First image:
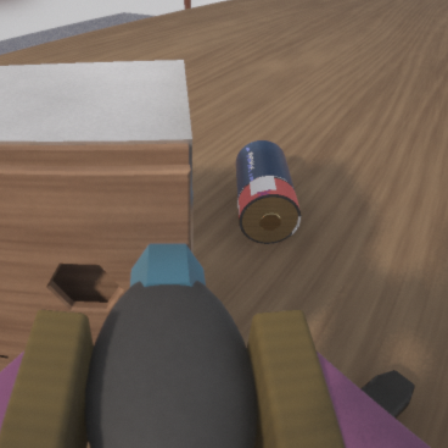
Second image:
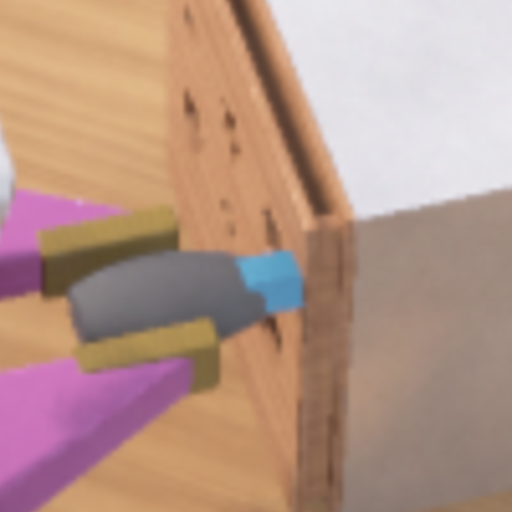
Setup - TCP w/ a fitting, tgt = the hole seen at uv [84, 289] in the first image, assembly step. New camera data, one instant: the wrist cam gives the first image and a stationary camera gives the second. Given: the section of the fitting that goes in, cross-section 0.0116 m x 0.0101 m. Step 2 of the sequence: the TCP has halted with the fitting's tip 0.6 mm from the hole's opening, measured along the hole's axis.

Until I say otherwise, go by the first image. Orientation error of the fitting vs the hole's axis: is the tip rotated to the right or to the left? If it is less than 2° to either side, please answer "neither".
neither
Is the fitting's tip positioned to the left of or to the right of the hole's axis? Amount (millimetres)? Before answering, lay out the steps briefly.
Tip at [167, 267], hole at [84, 289]
Gap along the axis ≈ 0.6 mm
Pushed straight in, it lands at [167, 264]
Its miss has a component of 79.6 px to the right
Scale that way ≈ 5.94 px/mm
Offset = 79.6 / 5.94 = 13.4 mm
Final answer: 13.4 mm right
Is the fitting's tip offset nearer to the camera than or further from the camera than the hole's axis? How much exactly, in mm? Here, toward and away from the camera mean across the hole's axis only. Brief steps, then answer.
The first image: tip at [167, 267], hole at [84, 289]
The second image: tip at [293, 279], hole at [272, 239]
Let g be the gap along the axis, d the offset away from the first image's camera, and s the offset to the right in the first image
s ≈ 13.4 mm
In the first image it looks -6.4 mm out along the axis: 0.73 g + 0.68 d - 0.08 s = -6.4
In the second image it looks -2.2 mm out along the axis: 0.98 g + 0.17 d - 0.09 s = -2.2
Solving: g = 0.4 mm, d = -8.3 mm
Final answer: 8.3 mm nearer
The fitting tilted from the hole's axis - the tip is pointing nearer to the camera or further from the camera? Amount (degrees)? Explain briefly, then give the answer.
Tip at [167, 267]
30 mm back along its center line: [171, 424]
If it were straight, that would be at [166, 433]
The difference has a component of 9.2 px nearer to the camera
At about 3.77 px/mm, that's 9.2 / 3.77 = 2.4 mm
Its tail end leans asin(2.4 / 30) = 5° that way, so its tip points further from the camera
Final answer: 5° further
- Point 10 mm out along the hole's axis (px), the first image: [74, 331]
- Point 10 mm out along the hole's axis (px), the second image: [218, 251]
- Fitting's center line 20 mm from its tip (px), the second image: [185, 300]
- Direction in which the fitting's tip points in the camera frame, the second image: [0.95, -0.15, 0.27]
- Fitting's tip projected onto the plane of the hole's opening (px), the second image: [296, 279]
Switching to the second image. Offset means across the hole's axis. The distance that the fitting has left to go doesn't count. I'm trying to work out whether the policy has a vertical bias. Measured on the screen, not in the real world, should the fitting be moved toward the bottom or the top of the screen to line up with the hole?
Top
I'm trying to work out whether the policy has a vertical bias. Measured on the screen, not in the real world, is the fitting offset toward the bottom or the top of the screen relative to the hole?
Bottom
